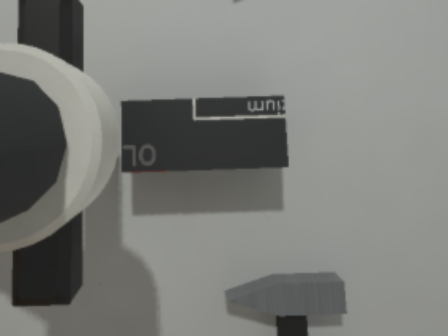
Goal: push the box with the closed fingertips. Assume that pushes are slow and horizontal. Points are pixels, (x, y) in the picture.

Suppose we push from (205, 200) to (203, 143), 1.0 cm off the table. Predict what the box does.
It slides along with almost no turn.
